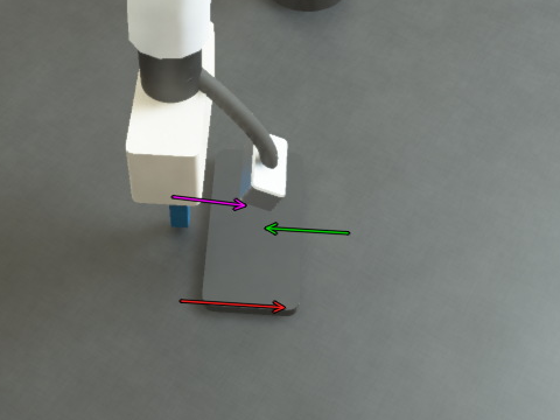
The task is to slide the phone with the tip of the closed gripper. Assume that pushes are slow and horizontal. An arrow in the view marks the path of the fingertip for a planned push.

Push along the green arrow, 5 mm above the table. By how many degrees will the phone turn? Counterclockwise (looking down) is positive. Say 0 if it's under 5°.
0
